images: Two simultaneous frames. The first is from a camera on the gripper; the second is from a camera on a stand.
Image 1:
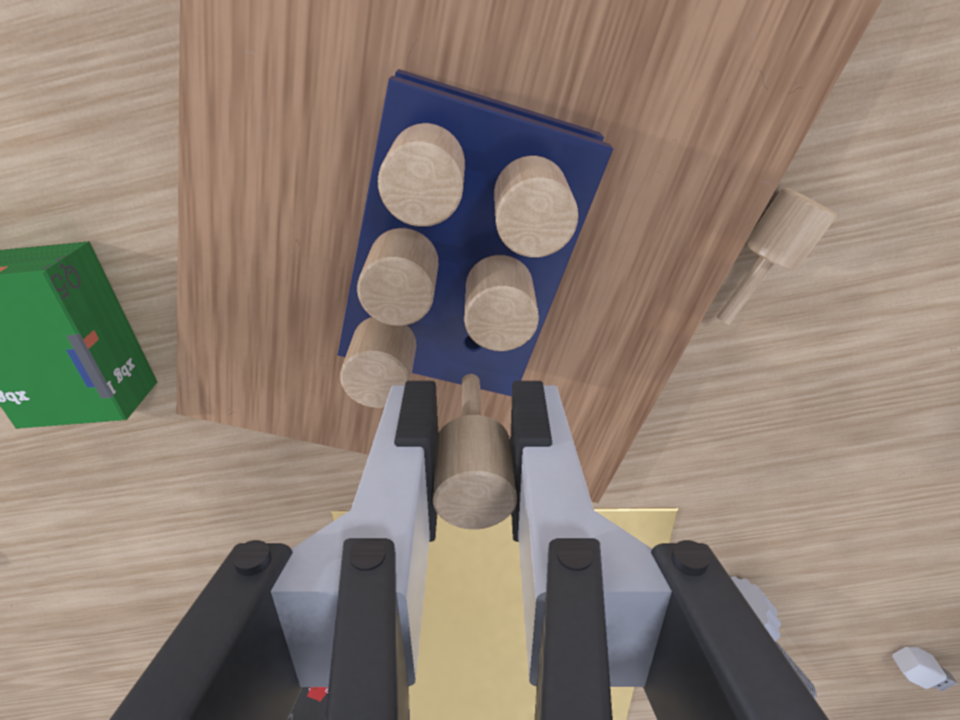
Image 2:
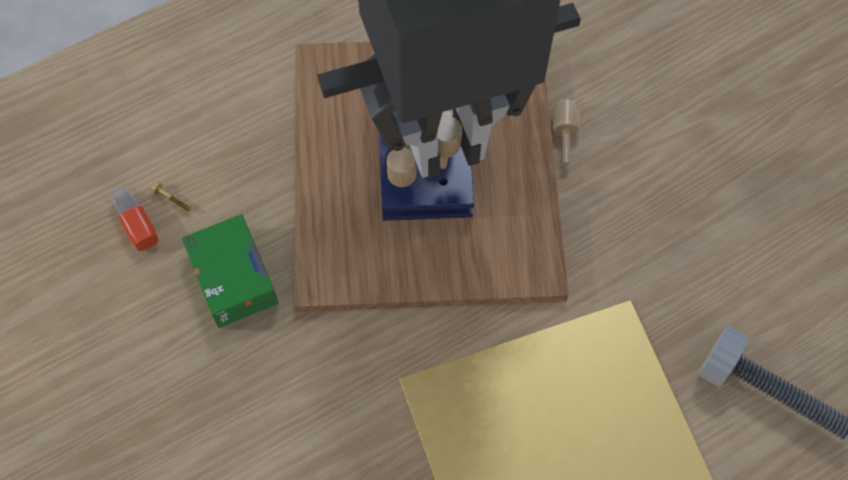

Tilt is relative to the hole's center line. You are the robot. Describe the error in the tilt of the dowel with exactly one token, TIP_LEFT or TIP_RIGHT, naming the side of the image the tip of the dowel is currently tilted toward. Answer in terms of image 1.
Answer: TIP_LEFT
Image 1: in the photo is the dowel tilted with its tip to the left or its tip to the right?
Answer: left
